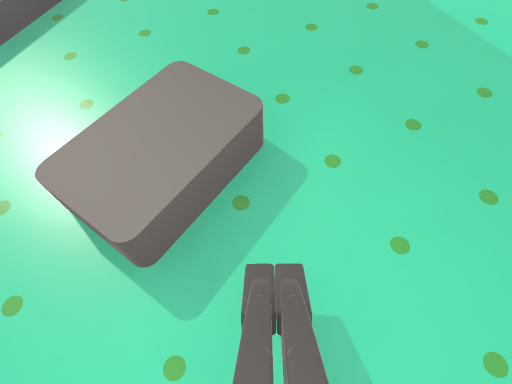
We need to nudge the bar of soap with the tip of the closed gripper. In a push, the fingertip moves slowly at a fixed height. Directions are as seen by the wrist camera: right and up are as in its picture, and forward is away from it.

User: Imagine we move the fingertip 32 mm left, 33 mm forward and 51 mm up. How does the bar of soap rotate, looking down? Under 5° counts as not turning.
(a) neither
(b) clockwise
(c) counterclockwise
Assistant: c

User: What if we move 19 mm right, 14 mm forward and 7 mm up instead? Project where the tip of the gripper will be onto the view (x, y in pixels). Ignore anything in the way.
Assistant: (324, 244)
